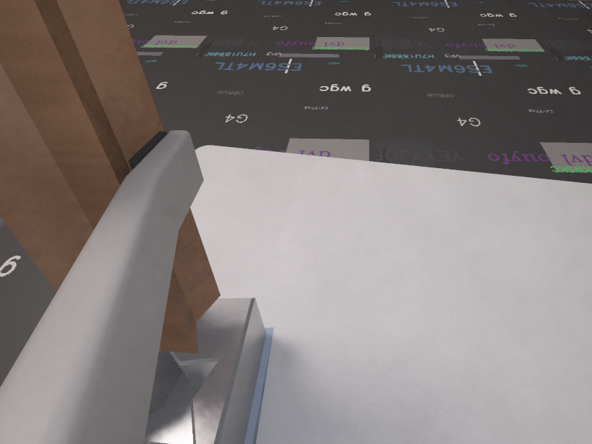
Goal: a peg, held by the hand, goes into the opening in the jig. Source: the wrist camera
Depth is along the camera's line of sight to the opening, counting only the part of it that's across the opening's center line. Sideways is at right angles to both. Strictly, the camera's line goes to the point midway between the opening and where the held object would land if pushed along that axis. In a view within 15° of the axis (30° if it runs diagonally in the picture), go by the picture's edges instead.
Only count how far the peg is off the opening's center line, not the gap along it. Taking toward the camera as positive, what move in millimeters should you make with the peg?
12.4 mm

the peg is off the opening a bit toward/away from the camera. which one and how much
away, 12.4 mm

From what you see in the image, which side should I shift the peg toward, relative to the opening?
The left

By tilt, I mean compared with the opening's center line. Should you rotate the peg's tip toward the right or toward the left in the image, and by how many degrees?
Toward the right, 3.0°

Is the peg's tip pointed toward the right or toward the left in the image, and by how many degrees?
Toward the left, 3.0°

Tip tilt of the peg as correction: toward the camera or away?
As correction, the tip should be tilted 2.9° away from the camera.

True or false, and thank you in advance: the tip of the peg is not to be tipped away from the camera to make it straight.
False

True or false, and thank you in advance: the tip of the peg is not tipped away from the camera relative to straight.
True
